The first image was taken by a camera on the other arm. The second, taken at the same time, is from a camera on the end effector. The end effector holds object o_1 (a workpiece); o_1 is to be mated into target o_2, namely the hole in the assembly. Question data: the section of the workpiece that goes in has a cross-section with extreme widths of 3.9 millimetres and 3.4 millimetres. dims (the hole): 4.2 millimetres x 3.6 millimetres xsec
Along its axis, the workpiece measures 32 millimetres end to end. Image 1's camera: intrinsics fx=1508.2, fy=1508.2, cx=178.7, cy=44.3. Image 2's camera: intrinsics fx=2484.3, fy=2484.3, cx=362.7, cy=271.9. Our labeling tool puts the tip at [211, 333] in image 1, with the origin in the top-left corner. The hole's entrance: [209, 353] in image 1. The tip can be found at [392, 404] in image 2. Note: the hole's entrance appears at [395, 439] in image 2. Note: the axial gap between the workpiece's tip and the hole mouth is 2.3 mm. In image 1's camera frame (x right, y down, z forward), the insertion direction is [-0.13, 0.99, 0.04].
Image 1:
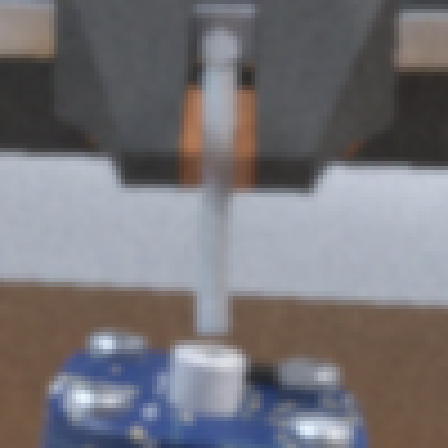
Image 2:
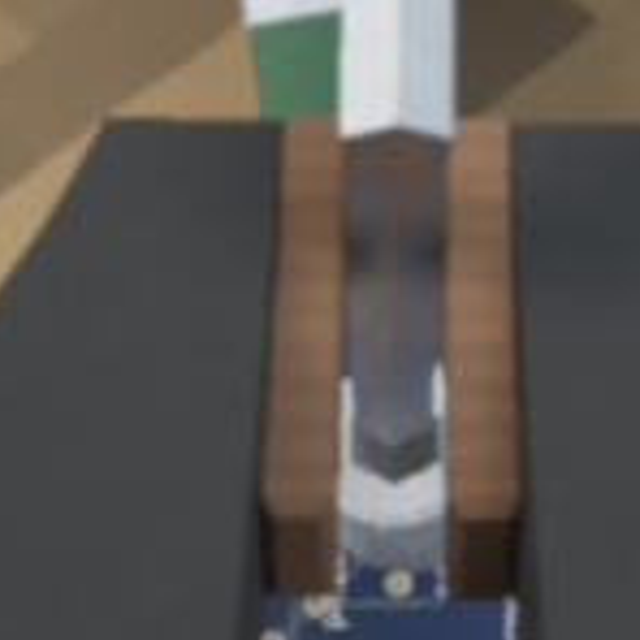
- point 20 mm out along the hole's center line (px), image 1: [234, 171]
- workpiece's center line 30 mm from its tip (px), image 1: [221, 57]
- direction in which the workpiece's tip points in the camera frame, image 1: [-0.04, 1.00, -0.09]
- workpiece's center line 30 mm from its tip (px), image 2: [396, 95]
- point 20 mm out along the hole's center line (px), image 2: [342, 206]
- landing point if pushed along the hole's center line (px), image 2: [397, 428]
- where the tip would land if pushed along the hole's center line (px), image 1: [209, 354]
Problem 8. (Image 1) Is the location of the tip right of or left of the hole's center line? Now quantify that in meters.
left, 0.0001 m
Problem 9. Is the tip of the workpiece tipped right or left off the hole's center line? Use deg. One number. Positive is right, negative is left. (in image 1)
5.9
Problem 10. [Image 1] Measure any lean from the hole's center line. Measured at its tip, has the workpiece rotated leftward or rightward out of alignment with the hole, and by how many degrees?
Rightward, 5.9°
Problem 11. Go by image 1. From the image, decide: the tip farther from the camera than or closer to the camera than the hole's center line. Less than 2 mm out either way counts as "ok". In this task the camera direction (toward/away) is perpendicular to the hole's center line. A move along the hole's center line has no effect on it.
ok
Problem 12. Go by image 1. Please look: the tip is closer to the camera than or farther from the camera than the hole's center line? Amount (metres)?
closer, 0.0005 m
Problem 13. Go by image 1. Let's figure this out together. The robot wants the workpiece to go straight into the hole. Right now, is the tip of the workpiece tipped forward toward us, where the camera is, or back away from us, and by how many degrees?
Forward toward us, 6.8 degrees.
